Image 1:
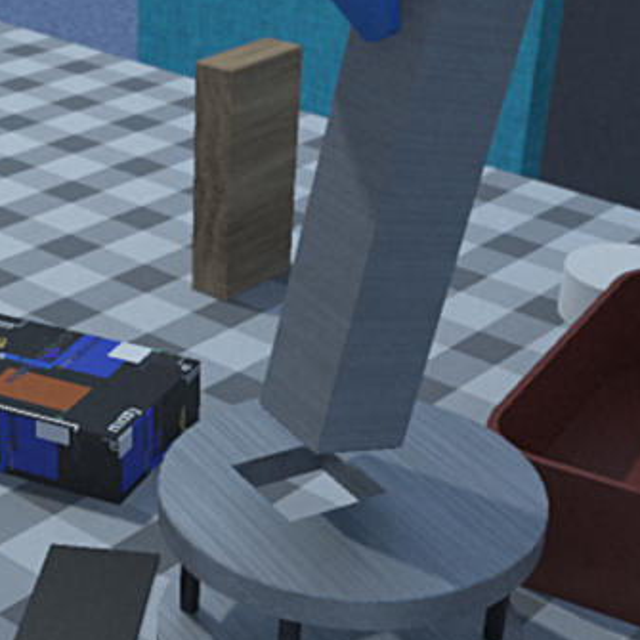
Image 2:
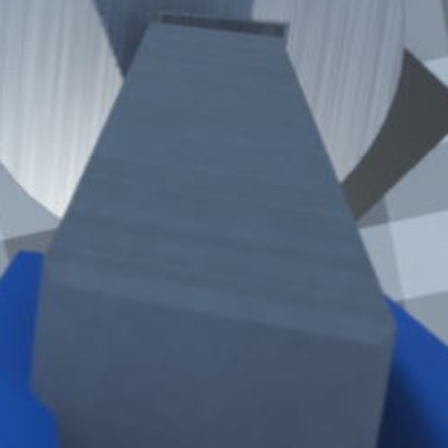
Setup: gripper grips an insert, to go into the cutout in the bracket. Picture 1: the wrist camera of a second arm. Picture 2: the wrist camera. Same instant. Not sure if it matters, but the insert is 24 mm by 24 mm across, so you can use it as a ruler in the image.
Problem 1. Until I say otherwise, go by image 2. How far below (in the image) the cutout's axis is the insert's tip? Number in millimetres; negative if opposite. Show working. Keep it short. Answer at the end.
Leading end at (207,90), cutout at (216,79)
Gap along the axis ≈ 12.4 mm
Pushed straight in, it lands at (195,74)
Its miss has a component of 4.4 px toward the top of the picture
Scale that way ≈ 4.77 px/mm
Offset = 4.4 / 4.77 = 0.9 mm
Answer: -0.9

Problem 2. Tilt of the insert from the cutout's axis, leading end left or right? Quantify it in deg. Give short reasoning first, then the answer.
Leading end at (207,90)
50 mm back along its center line: (203,169)
If it were straight, that would be at (277,182)
The difference has a component of 73.3 px left
At about 7.3 px/mm, that's 73.3 / 7.3 = 10.0 mm
Its rear end leans asin(10.0 / 50) = 12° that way, so its leading end points right
Answer: 12 deg right

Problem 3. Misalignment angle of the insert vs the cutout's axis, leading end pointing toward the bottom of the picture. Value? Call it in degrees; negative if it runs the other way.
1
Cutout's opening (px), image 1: (308,478)
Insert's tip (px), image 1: (328,428)
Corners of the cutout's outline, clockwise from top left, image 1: (234,466), (323,441), (383,491), (290,519)
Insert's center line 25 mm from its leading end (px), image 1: (355,327)
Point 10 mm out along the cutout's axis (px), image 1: (310,441)
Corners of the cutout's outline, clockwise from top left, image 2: (162,14), (286,25), (268,143), (148,132)
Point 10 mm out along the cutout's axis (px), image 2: (226,92)
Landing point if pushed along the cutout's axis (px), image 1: (325,475)

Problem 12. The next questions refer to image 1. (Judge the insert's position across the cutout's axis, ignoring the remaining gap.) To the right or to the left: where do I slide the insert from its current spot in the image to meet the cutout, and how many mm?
To the left, 3.9 mm

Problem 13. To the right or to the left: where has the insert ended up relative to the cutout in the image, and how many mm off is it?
To the right, 3.9 mm
